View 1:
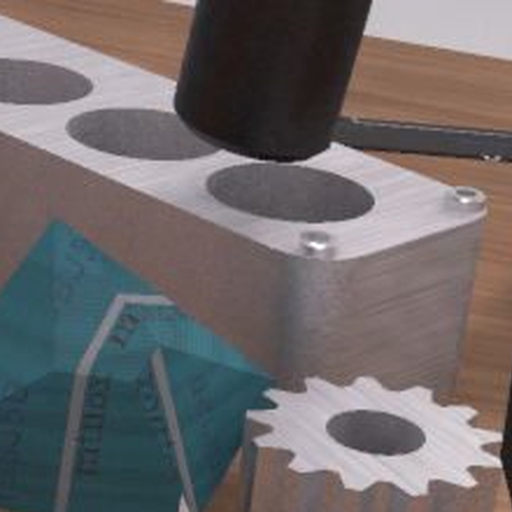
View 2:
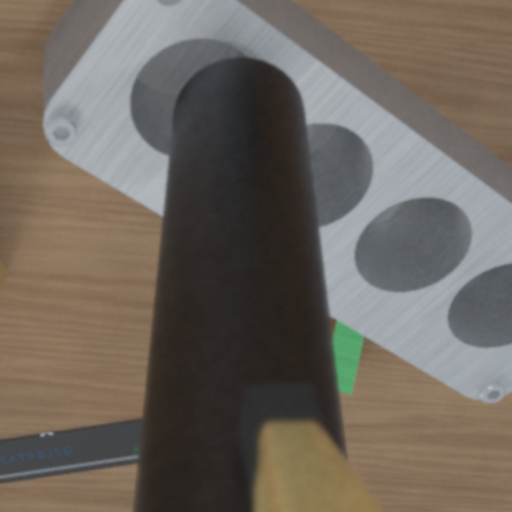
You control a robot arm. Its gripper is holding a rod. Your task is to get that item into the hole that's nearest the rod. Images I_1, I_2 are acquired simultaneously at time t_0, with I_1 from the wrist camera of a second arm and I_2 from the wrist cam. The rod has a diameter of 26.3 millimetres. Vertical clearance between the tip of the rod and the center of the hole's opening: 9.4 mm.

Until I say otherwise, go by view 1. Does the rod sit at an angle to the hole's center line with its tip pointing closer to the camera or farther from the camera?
farther

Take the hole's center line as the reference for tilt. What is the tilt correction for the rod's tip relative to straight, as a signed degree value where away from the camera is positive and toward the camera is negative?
-2.1°

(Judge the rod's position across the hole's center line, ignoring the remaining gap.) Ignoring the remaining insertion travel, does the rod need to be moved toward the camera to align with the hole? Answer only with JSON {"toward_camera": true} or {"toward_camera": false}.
{"toward_camera": false}

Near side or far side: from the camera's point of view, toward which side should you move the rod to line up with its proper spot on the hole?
Far side

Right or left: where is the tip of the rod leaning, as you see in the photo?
left
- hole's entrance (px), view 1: (290, 191)
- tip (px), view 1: (249, 132)
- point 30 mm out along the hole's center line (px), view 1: (313, 7)
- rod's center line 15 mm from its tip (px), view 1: (273, 43)
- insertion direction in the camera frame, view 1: [-0.10, 0.86, 0.50]
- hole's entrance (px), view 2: (195, 101)
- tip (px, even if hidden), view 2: (238, 115)
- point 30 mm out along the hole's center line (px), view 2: (213, 178)
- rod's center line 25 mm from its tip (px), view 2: (238, 178)
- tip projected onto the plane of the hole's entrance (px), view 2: (231, 93)
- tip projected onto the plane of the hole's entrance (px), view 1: (243, 189)
